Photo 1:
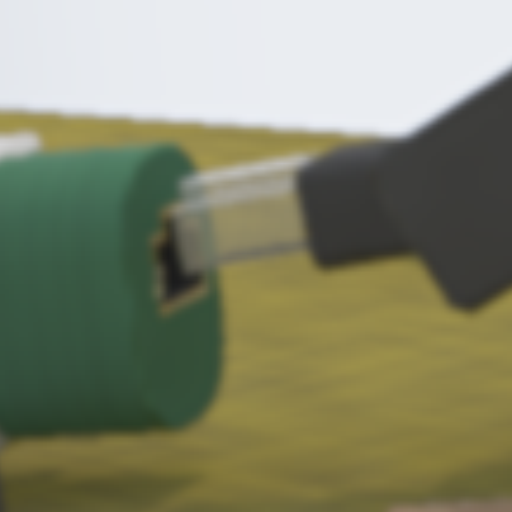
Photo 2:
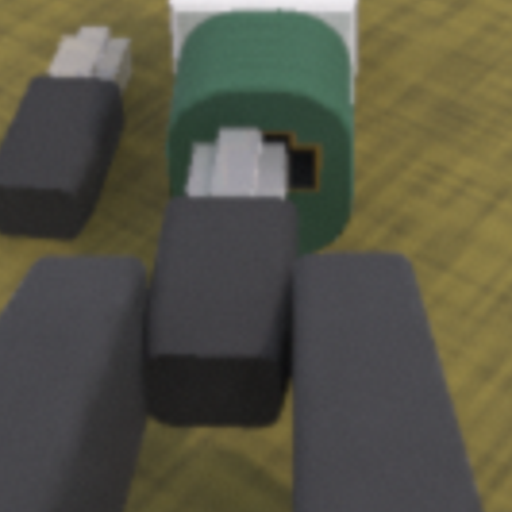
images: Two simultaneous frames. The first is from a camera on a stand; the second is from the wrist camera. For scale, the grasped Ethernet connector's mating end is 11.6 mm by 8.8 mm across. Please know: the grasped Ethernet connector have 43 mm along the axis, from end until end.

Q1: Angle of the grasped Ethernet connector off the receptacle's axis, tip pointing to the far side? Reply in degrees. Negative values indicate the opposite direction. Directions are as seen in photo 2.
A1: +6
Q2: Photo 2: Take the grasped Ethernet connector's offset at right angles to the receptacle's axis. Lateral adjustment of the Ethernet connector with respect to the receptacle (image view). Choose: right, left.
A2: Right
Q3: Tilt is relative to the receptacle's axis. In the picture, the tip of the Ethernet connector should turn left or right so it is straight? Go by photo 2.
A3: left
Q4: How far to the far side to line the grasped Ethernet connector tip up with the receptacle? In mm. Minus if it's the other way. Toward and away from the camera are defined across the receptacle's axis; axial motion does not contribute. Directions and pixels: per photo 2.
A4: +3.7
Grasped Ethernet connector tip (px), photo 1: [198, 231]
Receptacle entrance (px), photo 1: [179, 264]
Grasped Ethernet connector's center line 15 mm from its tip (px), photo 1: [327, 208]
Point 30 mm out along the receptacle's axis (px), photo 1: [445, 247]
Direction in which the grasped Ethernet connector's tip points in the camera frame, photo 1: [-0.90, 0.16, 0.41]
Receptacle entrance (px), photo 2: [271, 167]
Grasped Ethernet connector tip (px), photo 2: [241, 164]
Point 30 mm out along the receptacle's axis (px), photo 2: [264, 330]
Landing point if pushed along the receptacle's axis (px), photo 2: [242, 144]
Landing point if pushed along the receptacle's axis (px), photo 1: [161, 234]
